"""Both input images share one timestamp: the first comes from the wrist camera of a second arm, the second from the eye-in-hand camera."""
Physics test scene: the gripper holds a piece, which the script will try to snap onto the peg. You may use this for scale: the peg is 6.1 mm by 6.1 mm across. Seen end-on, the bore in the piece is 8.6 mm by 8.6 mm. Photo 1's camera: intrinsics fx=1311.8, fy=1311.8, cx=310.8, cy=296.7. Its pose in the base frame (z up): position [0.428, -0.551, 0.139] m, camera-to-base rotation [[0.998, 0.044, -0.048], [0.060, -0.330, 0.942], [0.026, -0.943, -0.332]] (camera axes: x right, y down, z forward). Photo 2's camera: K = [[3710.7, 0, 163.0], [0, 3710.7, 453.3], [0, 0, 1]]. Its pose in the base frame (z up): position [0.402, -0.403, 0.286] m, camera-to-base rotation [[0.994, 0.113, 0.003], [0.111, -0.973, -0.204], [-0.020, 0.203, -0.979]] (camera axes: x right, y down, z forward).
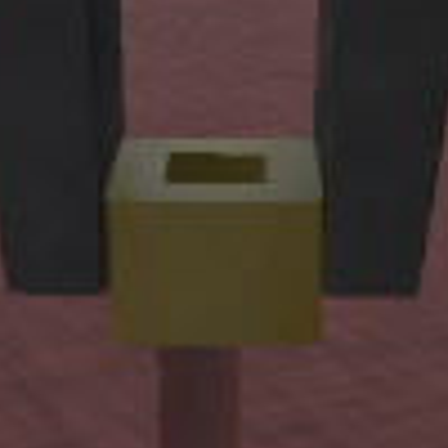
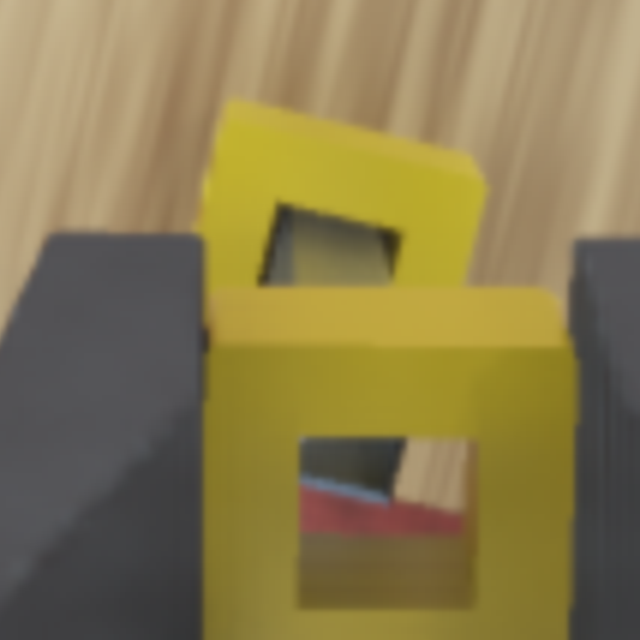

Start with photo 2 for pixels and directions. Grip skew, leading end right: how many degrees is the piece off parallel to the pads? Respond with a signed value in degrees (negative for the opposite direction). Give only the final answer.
+0.7
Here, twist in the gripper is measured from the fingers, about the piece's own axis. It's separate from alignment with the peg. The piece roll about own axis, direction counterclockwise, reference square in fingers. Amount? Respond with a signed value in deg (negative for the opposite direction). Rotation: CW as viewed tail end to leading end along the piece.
0.0
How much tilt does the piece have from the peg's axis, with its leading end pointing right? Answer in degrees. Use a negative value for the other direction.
+0.7
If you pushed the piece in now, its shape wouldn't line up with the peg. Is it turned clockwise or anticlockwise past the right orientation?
It's turned anticlockwise past it.
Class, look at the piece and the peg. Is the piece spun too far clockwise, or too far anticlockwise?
anticlockwise
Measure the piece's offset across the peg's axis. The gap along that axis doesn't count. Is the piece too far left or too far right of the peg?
right
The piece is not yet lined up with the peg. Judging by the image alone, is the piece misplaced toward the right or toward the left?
Toward the right
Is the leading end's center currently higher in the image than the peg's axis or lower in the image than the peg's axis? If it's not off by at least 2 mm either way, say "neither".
neither
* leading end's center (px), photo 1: [217, 306]
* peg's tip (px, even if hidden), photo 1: [199, 311]
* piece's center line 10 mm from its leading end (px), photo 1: [216, 200]
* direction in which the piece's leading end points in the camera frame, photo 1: [-0.02, 0.92, 0.39]
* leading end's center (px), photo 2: [381, 453]
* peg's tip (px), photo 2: [348, 438]
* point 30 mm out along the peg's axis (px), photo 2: [368, 575]
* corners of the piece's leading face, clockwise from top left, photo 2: [210, 284], [558, 287], [548, 619], [208, 615]
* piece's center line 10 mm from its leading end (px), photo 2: [386, 507]
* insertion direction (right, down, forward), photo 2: [0.02, -0.20, 0.98]
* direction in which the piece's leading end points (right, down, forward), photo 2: [0.03, -0.26, 0.96]
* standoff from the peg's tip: 0.8 mm
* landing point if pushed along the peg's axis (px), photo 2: [380, 450]
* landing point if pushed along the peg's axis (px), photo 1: [217, 314]
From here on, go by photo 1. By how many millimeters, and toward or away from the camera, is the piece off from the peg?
0.7 mm toward the camera.
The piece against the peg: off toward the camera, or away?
toward the camera
